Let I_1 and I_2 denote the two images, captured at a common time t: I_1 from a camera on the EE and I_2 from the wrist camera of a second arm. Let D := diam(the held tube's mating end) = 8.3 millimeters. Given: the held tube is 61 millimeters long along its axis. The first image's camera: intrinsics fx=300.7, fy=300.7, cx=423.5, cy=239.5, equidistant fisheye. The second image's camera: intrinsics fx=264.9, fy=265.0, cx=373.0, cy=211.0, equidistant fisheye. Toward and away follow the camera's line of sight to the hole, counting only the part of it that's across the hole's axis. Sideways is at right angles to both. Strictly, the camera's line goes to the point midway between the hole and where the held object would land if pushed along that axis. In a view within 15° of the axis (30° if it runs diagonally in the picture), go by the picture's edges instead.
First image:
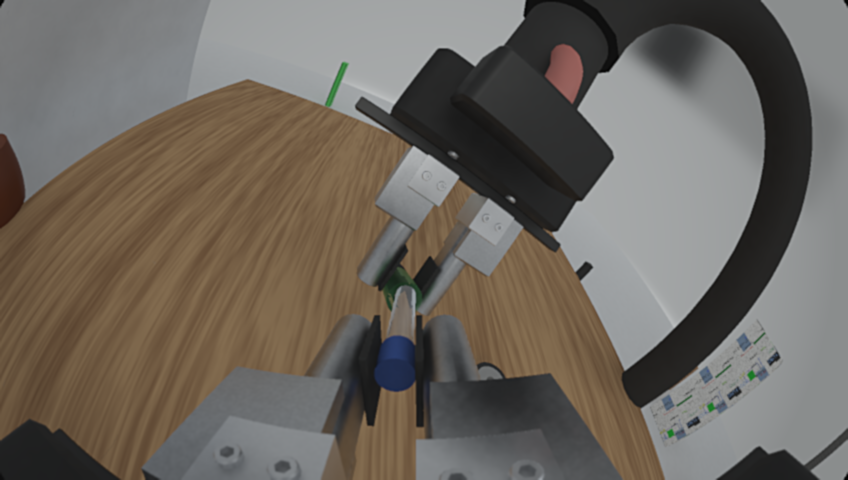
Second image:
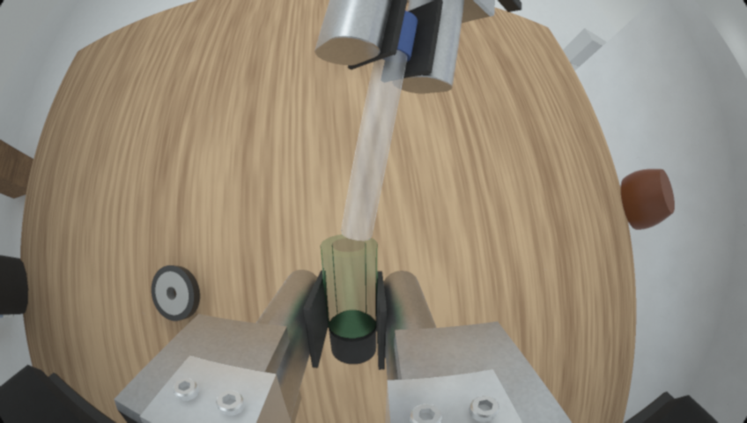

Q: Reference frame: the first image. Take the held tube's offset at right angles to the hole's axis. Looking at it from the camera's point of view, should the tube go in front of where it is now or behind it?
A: behind
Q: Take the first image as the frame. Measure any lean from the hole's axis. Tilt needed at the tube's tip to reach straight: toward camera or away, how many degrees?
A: Toward, 6°
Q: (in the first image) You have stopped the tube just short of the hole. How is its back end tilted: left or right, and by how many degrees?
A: Left, 11°
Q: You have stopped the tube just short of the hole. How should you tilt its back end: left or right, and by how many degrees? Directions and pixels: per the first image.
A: Right, 11°
